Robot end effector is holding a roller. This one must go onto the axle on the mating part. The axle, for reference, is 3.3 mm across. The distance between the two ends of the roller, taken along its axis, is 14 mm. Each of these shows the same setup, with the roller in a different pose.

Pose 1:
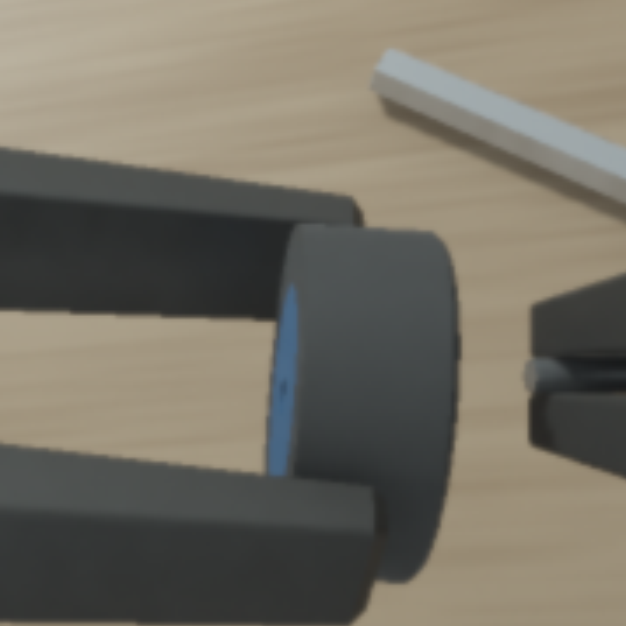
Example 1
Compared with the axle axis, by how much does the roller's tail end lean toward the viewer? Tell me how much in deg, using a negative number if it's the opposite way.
-5
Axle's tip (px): [529, 376]
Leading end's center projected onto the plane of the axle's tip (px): [516, 407]

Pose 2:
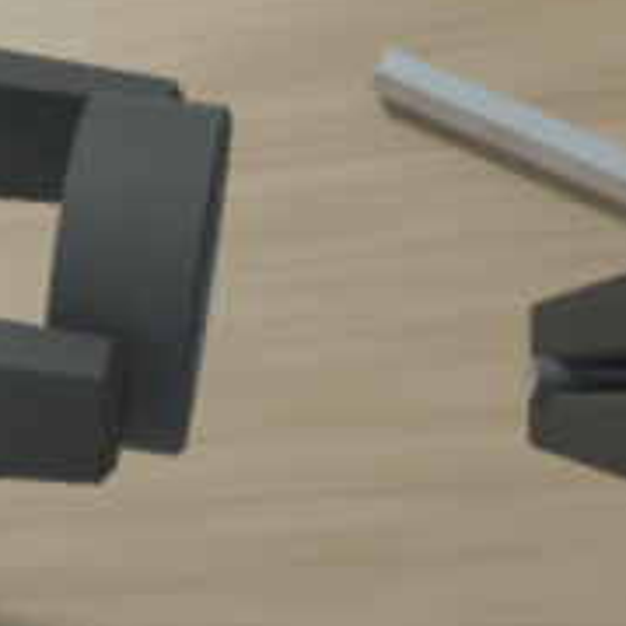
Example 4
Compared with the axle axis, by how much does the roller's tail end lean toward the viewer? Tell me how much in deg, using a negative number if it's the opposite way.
-9
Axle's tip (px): [529, 376]
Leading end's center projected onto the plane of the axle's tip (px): [520, 278]

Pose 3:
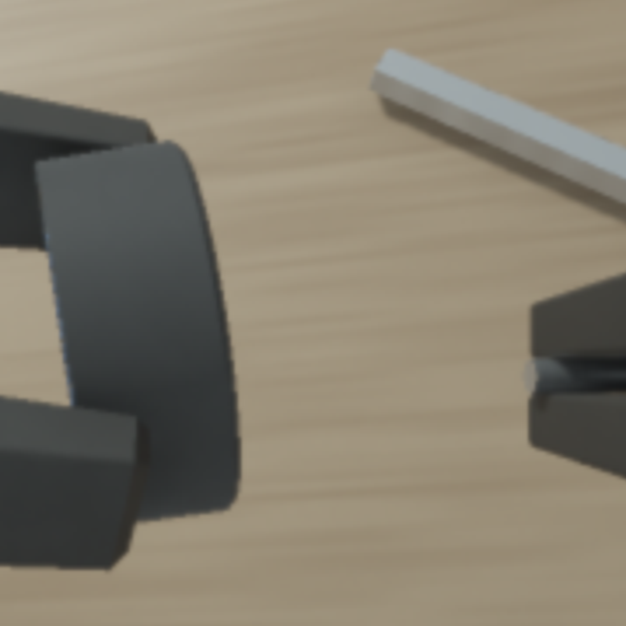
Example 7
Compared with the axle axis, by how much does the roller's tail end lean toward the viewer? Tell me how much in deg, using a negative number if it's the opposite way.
-1
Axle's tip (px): [529, 376]
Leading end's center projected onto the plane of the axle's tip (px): [550, 319]

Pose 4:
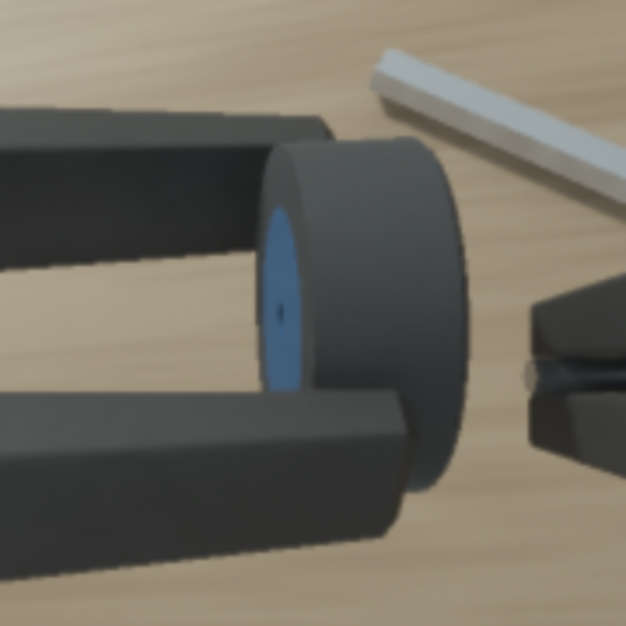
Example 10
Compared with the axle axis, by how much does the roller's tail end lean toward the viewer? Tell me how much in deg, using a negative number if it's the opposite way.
-1
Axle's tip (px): [529, 376]
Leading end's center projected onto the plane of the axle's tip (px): [516, 313]
